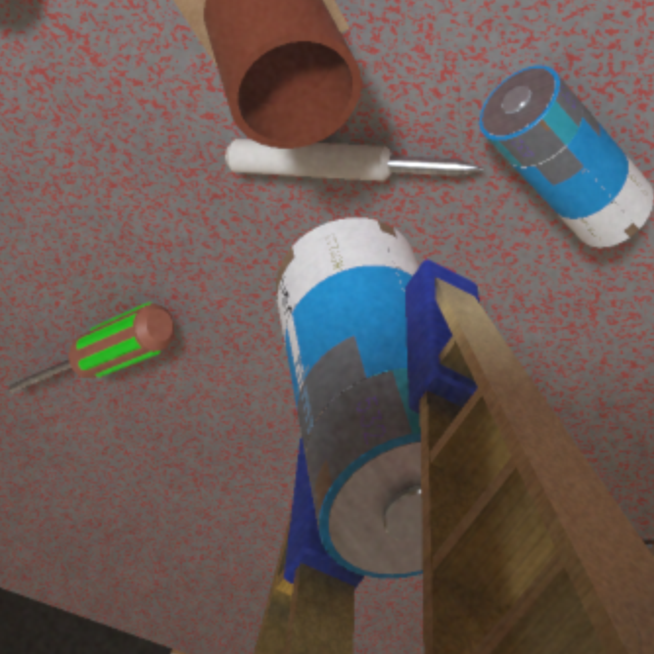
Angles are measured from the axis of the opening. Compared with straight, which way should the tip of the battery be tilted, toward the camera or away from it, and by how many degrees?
Toward the camera, 7°
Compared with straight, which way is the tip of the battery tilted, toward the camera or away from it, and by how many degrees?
Away from the camera, 7°
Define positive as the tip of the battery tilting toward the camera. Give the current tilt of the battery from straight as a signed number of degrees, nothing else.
-7
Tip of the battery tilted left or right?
Right
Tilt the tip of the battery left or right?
Left
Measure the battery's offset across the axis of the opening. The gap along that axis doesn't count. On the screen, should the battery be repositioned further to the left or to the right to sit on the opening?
It should be repositioned further to the right.
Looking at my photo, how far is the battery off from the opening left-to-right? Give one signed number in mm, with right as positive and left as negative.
-4 mm
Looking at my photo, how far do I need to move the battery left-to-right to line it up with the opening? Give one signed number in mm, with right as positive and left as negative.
+4 mm
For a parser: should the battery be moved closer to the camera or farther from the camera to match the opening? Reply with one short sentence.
It should be moved closer to the camera.
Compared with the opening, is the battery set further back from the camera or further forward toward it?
Further back
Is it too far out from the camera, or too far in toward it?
Too far out from the camera, 2 mm.
